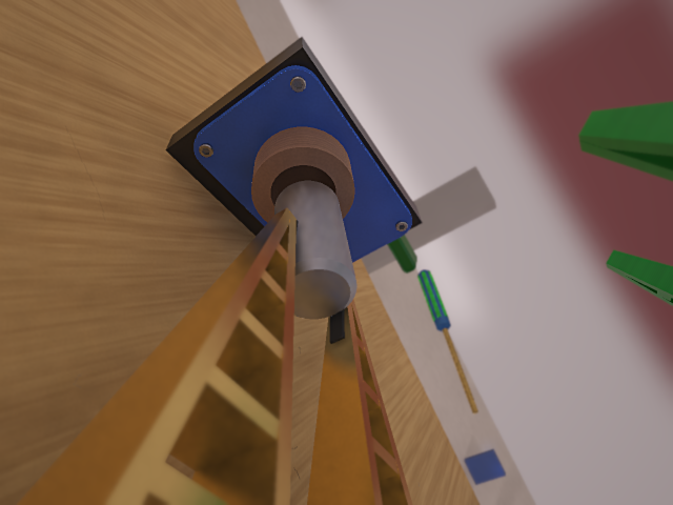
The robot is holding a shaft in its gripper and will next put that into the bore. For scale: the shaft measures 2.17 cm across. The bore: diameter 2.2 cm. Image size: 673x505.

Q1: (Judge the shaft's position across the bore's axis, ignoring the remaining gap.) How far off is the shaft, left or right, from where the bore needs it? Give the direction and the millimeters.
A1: 1.0 mm right

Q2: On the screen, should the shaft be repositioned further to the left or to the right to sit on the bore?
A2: It should be repositioned further to the left.

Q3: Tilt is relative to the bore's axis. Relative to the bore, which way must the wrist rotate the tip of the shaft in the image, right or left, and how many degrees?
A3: Right, 2 degrees

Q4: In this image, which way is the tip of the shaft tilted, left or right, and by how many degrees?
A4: Left, 2 degrees

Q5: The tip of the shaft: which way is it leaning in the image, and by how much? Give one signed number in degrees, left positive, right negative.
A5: 2°

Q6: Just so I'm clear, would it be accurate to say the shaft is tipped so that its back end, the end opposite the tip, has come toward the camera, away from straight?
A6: Yes

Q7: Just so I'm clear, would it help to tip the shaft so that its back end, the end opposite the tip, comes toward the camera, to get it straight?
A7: No

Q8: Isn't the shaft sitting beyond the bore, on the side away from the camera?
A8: Yes
